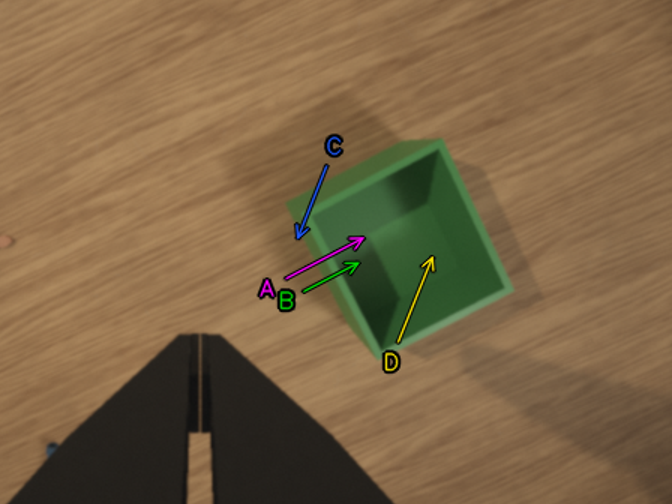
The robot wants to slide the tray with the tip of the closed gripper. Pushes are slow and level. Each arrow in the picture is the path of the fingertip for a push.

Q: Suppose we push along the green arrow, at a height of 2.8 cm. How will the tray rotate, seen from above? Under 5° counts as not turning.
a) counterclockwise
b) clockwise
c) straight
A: c

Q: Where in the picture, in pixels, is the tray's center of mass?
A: (387, 241)

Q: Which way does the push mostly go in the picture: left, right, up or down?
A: right
